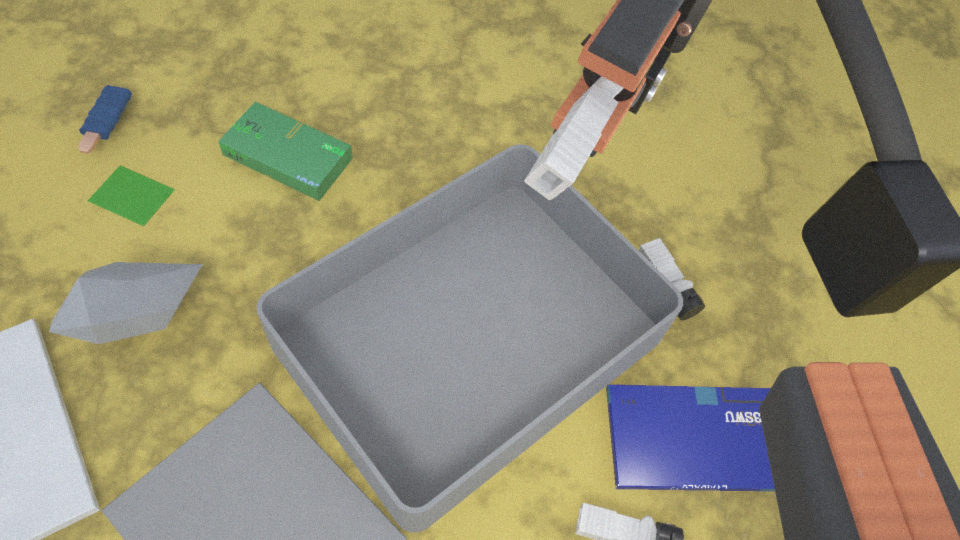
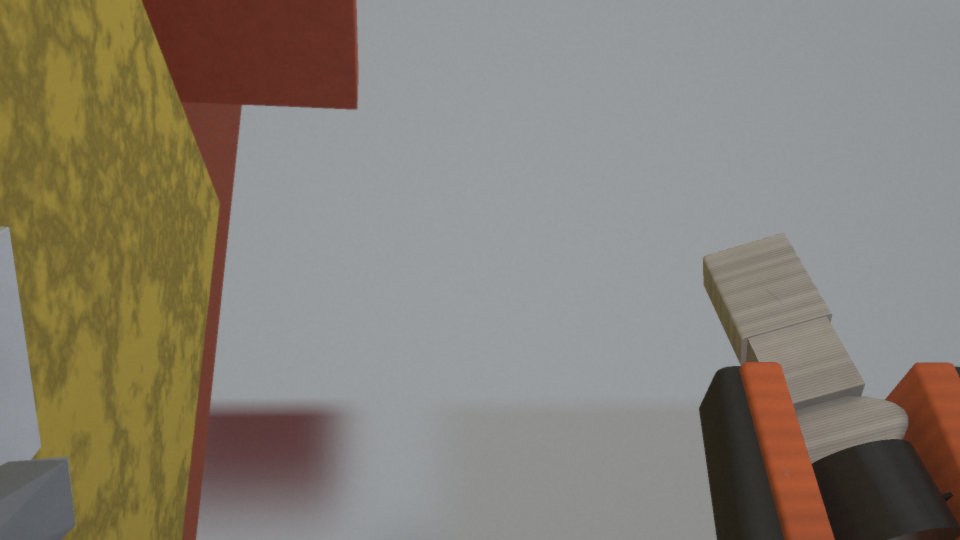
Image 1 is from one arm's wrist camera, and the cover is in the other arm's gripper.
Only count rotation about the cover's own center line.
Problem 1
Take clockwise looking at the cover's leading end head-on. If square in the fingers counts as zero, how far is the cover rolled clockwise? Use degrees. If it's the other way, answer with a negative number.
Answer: 15
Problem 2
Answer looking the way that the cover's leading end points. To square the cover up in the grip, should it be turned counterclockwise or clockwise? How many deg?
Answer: 15° clockwise
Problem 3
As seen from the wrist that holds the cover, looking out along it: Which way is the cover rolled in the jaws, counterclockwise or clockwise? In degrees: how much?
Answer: 15° counterclockwise
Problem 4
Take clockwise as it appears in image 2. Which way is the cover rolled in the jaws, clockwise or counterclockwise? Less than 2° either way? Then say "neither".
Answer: counterclockwise
